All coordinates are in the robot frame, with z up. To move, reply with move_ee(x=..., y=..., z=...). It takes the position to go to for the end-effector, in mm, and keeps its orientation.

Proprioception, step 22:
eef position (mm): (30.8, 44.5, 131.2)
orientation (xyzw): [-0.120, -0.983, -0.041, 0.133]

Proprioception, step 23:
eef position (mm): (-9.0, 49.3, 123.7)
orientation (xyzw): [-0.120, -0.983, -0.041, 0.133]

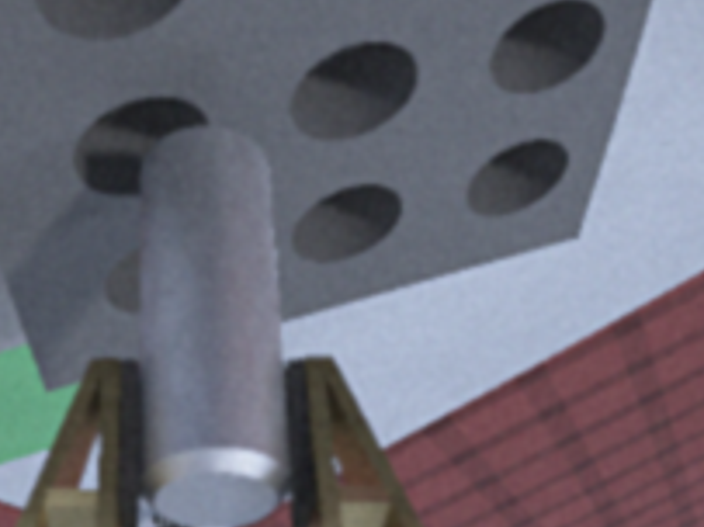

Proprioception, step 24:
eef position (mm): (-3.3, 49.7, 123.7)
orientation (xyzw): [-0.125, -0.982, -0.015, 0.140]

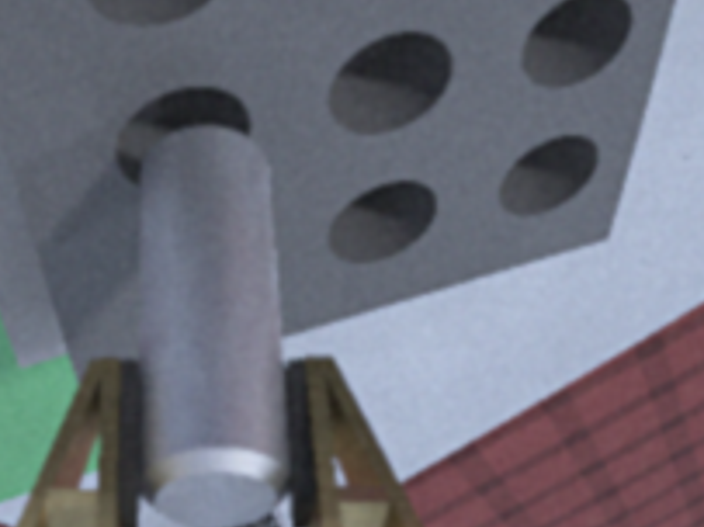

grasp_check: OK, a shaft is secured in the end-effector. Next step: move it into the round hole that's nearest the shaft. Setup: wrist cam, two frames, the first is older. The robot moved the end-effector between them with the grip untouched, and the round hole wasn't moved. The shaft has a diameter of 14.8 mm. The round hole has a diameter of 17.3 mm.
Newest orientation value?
[-0.125, -0.982, -0.015, 0.140]
